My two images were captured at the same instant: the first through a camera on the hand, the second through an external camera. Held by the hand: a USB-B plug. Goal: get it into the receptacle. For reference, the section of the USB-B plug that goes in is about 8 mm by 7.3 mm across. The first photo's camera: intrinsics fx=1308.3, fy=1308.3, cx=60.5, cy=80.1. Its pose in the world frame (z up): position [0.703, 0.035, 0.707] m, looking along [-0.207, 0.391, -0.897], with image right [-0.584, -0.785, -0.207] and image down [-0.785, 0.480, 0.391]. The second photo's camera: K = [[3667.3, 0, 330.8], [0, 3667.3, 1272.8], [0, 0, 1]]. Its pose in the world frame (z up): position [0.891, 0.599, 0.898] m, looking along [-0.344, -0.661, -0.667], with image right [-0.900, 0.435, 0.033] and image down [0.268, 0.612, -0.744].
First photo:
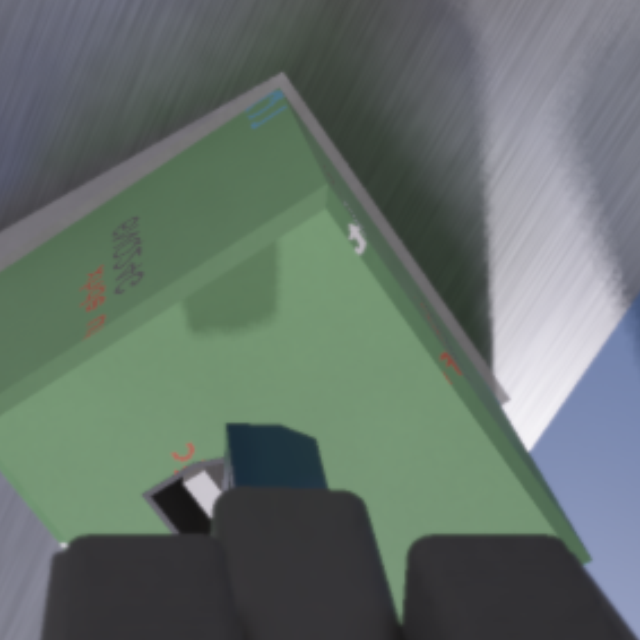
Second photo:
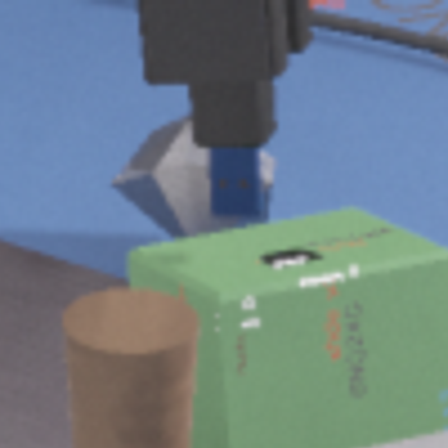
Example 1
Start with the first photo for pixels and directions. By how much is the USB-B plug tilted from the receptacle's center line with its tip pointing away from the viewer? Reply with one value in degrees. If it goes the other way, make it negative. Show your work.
If it were straight, the USB-B plug would be seen about 33° from end-on
It's seen about 34° from end-on
Its back end leans 34 - 33 = 1° away from the viewer, so its tip points toward the viewer
So: -1
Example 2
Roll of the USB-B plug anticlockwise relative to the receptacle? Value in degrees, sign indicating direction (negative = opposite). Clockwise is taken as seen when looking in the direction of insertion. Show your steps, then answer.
Across its tip, its midline runs from [223, 464] to [314, 467]
Matched to the receptacle, that would run from [231, 487] to [306, 443]
So it's rolled about 36° clockwise
So: -36
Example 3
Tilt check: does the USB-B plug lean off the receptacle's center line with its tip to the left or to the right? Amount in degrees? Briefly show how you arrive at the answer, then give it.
Tip at [268, 465]
20 mm back along its center line: [299, 637]
If it were straight, that would be at [307, 632]
The difference has a component of 9.4 px to the left
At about 15.11 px/mm, that's 9.4 / 15.11 = 0.6 mm
Its back end leans asin(0.6 / 20) = 2° that way, so its tip points to the right
So: 2° right
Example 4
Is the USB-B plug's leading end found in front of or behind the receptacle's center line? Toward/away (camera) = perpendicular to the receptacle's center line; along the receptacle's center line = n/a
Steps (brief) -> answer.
The first photo: tip at [268, 465], receptacle at [215, 508]
The second photo: tip at [239, 211], receptacle at [289, 257]
Let g be the gap along the axis, d the offset away from the first photo's camera, and s the offset to the right in the first photo
s ≈ 5.1 mm
In the first photo it looks -2.7 mm out along the axis: 0.56 g + 0.83 d - 0.03 s = -2.7
In the second photo it looks 7.9 mm out along the axis: 0.97 g + 0.25 s = 7.9
Solving: g = 6.8 mm, d = -7.7 mm
So: In front
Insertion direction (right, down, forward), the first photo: [0.02, -0.27, 0.96]
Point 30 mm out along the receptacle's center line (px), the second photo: [276, 72]
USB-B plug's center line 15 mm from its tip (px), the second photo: [233, 120]
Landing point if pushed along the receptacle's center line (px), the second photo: [243, 252]
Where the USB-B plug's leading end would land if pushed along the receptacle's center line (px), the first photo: [258, 421]
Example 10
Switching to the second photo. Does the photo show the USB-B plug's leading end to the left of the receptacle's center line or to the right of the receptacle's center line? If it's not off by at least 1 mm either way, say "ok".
Left
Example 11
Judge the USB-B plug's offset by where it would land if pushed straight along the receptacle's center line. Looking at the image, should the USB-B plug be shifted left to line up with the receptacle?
No
